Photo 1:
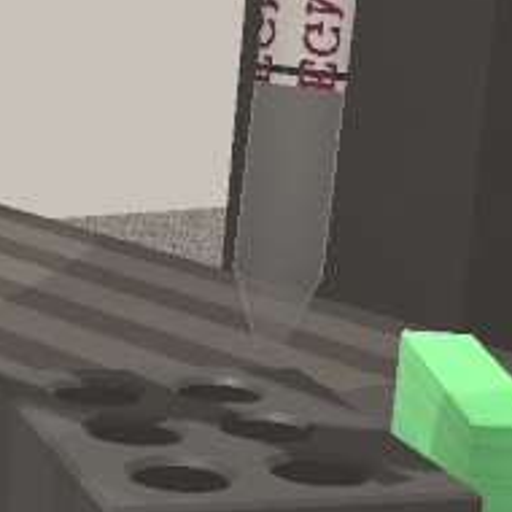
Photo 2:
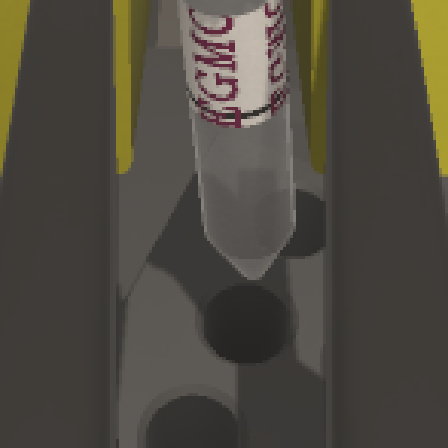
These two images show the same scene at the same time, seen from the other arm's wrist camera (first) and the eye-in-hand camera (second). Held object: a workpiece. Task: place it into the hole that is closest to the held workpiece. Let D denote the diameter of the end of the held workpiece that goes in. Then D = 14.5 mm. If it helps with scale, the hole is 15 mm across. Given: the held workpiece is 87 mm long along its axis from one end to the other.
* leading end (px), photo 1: (268, 350)
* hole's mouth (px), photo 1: (266, 426)
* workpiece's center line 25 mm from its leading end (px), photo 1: (286, 197)
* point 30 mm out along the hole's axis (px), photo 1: (283, 245)
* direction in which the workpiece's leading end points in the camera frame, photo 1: [-0.12, 0.99, 0.05]
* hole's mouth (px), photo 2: (246, 318)
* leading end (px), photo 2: (253, 270)
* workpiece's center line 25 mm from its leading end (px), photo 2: (244, 169)
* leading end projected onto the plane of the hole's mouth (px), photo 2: (252, 319)
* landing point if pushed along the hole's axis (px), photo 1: (261, 426)
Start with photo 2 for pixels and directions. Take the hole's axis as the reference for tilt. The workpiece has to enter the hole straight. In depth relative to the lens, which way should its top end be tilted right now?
Away from the lens
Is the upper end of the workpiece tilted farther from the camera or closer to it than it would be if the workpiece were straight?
closer
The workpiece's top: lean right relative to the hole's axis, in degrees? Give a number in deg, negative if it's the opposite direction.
-4
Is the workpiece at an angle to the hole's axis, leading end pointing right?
yes
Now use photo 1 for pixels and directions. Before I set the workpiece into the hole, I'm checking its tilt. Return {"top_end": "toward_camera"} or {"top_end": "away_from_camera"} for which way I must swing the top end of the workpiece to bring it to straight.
{"top_end": "toward_camera"}
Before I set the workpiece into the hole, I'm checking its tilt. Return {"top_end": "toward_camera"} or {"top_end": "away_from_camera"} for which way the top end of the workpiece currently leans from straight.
{"top_end": "away_from_camera"}
